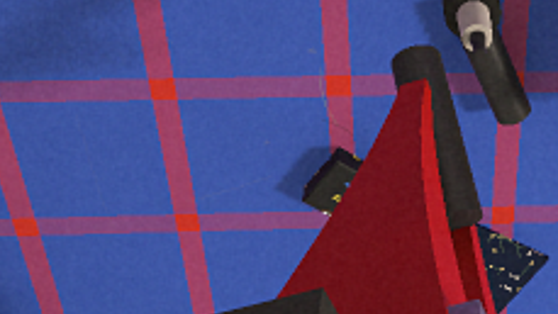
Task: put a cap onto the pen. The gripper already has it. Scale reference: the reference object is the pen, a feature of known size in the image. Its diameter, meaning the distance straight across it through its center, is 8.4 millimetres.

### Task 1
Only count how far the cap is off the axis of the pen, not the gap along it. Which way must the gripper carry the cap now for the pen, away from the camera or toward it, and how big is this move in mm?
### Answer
Away from the camera, 3.3 mm.
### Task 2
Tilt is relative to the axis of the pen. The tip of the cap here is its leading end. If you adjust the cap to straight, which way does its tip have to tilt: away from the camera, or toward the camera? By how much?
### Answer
Away from the camera, 27.9 degrees
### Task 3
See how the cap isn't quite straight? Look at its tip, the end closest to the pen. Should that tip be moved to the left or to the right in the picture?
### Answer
Right
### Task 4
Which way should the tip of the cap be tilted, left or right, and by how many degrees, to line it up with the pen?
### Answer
Right, 6.9 degrees
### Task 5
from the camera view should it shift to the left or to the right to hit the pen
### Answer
to the right
